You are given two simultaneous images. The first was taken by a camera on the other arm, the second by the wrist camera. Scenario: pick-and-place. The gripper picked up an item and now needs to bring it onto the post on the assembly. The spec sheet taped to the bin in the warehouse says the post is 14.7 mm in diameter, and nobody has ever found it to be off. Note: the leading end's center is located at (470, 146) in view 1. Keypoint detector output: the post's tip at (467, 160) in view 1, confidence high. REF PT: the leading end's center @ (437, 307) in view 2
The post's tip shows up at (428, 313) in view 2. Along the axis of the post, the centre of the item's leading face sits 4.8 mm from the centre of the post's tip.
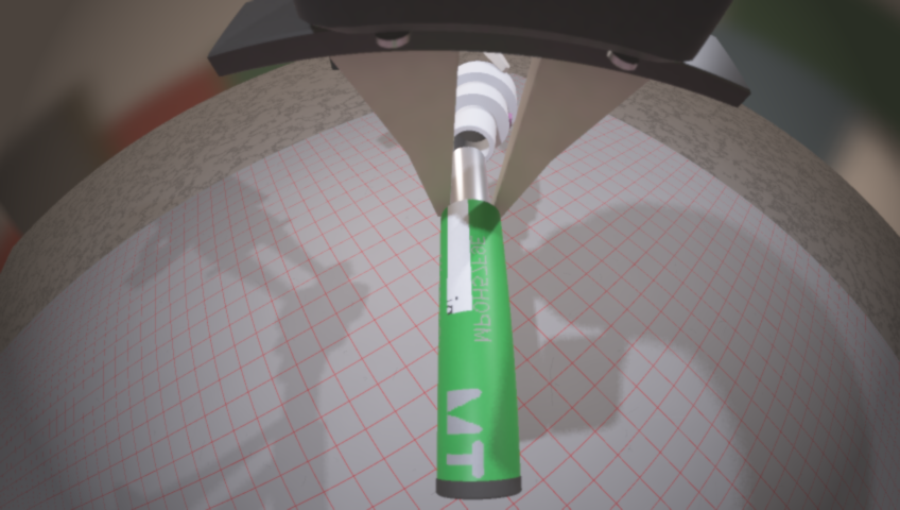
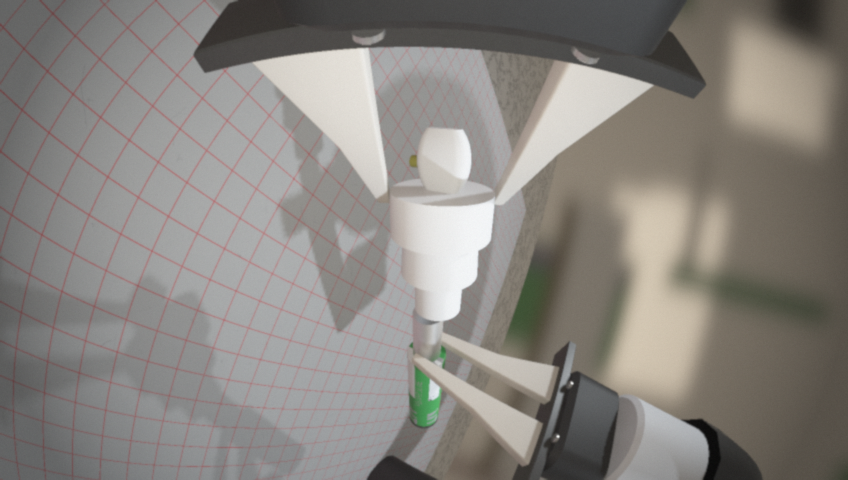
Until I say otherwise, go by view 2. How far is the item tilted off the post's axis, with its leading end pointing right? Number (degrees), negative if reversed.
0.7
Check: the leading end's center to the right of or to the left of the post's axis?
Right
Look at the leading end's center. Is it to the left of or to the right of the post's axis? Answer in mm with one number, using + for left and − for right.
-4.0
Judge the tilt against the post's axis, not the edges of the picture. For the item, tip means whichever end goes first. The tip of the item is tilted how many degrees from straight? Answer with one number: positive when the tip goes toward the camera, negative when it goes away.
+9.5°
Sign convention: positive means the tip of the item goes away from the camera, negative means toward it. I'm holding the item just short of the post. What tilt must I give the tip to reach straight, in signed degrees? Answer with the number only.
9.5
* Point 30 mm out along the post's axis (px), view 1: (465, 121)
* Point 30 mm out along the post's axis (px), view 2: (430, 262)
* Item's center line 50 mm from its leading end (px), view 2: (441, 200)
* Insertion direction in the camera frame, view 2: [-0.02, 0.83, 0.56]
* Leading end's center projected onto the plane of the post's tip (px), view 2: (436, 314)
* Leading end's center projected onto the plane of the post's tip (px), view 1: (470, 153)
